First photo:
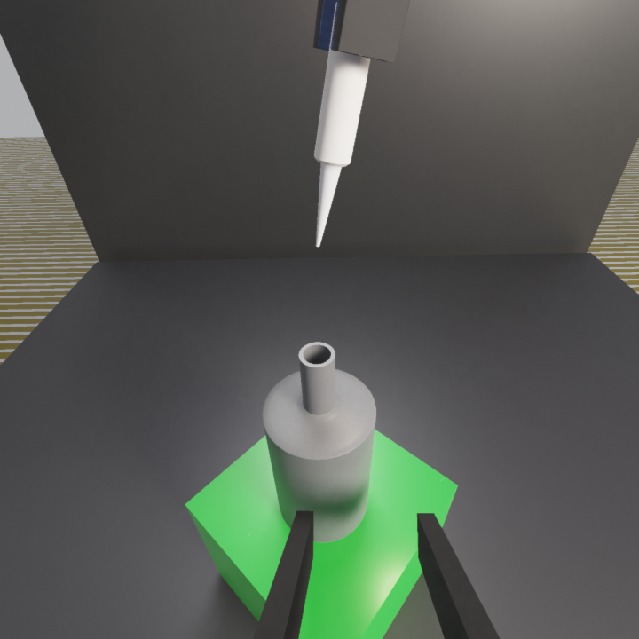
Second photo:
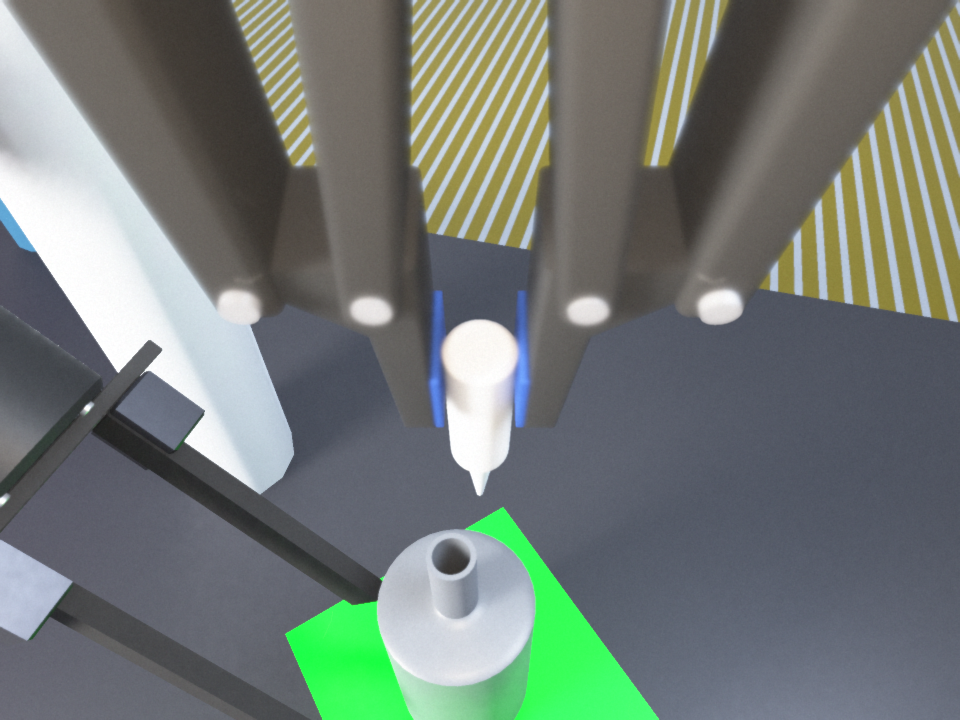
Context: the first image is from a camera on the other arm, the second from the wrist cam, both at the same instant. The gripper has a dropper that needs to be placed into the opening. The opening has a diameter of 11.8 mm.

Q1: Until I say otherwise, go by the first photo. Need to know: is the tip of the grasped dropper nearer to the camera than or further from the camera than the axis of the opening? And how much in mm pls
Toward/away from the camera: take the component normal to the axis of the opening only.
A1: 10.2 mm further
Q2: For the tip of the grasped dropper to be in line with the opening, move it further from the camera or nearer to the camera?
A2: nearer
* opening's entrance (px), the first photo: (316, 354)
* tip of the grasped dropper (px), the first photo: (317, 246)
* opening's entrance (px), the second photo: (451, 556)
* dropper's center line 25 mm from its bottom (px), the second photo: (480, 455)
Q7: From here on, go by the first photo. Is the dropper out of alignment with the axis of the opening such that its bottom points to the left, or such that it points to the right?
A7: left
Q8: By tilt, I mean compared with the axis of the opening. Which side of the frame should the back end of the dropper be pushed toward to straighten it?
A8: Left
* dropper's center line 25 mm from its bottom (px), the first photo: (329, 176)
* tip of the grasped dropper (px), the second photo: (480, 492)
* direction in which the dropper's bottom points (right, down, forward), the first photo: [-0.17, 0.82, 0.55]
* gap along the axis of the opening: 44.7 mm
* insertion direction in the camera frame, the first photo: [0.02, 0.79, 0.61]
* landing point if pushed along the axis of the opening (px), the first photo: (320, 338)
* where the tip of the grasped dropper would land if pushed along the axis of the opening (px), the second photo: (482, 569)
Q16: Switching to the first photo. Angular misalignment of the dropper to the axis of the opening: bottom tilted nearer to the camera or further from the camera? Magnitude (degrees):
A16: 3.8° nearer
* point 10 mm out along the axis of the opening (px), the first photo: (316, 336)
